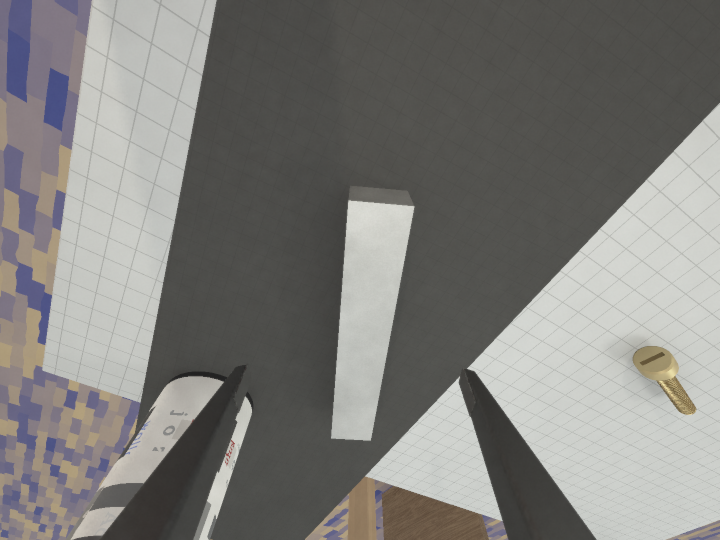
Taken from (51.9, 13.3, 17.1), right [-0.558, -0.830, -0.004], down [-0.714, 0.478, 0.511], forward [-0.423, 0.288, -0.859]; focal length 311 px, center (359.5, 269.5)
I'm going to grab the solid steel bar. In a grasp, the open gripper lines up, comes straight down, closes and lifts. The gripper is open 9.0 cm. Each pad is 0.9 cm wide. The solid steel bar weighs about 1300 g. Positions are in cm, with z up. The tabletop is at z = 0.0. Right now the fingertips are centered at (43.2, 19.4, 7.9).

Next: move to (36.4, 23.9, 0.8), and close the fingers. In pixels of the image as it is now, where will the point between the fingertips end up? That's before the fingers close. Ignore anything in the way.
(358, 372)

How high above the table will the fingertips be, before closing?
0.8 cm

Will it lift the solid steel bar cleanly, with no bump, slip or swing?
No

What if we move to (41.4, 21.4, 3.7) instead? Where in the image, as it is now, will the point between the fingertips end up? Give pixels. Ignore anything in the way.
(345, 346)

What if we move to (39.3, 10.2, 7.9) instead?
(604, 341)

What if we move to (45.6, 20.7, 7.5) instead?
(297, 344)

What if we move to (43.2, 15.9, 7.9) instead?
(429, 338)
